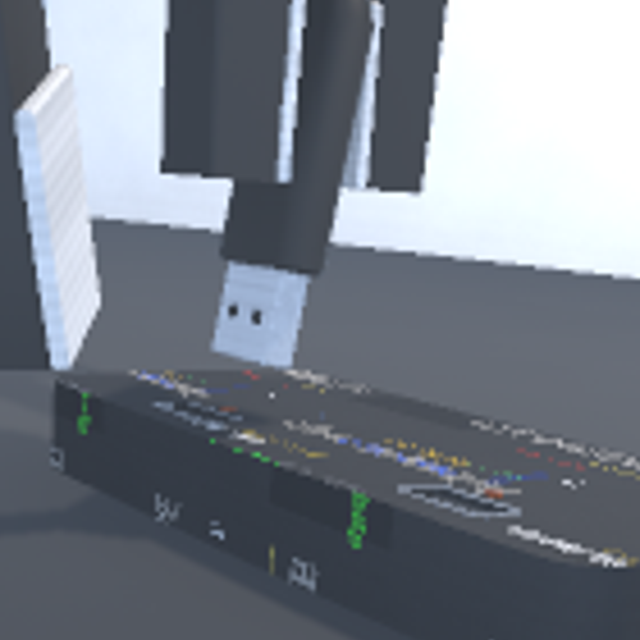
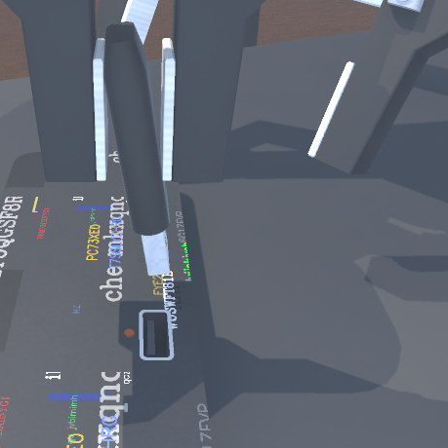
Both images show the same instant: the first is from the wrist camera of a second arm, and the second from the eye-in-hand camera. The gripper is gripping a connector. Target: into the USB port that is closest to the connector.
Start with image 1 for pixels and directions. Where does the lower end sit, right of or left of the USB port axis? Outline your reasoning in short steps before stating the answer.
Lower end at (250, 360), USB port at (195, 411)
Gap along the axis ≈ 9.2 mm
Pushed straight in, it lands at (245, 430)
Its miss has a component of 50.2 px right
Scale that way ≈ 7.5 px/mm
Offset = 50.2 / 7.5 = 6.7 mm
Answer: right
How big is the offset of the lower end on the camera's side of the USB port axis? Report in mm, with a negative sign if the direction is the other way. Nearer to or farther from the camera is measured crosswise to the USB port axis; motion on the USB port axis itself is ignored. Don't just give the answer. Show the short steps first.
Image 1: lower end at (250, 360), USB port at (195, 411)
Image 2: lower end at (158, 257), USB port at (155, 333)
Let g be the gap along the axis, d the offset away from image 1's camera, and s the offset to the right in image 1
s ≈ 6.7 mm
In image 1 it looks 7.1 mm out along the axis: 0.98 g + 0.18 d = 7.1
In image 2 it looks 15.8 mm out along the axis: 0.72 g - 0.6 d + 0.36 s = 15.8
Solving: g = 9.3 mm, d = -11.2 mm
Answer: 11.2
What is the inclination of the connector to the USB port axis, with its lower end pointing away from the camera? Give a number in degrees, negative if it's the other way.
-5
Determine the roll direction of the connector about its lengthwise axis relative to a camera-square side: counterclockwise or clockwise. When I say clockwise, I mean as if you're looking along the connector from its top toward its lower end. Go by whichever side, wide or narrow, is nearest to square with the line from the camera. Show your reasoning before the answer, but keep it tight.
Across its lower end, its midline runs from (235, 357) to (264, 362)
Square to the camera, that would run from (232, 356) to (267, 363)
So it's rolled about 36° counterclockwise
Answer: counterclockwise
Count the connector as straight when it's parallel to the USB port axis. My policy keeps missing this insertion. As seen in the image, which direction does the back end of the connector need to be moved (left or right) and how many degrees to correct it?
Left, 7 degrees
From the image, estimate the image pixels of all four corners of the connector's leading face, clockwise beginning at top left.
(210, 350), (238, 355), (291, 369), (262, 365)
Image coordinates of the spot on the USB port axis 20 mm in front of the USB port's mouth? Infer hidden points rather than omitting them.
(206, 266)
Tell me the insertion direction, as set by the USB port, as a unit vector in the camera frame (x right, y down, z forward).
[-0.09, 0.99, 0.09]
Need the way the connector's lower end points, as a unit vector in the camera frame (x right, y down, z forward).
[-0.20, 0.98, -0.01]
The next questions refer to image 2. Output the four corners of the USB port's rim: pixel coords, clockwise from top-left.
(142, 312), (166, 312), (170, 357), (143, 357)
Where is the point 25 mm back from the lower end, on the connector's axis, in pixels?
(141, 157)
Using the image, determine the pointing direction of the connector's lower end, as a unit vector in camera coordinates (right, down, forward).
[0.16, 0.87, 0.47]
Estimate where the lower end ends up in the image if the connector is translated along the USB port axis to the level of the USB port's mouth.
(157, 290)
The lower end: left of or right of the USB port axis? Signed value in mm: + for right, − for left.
0.2
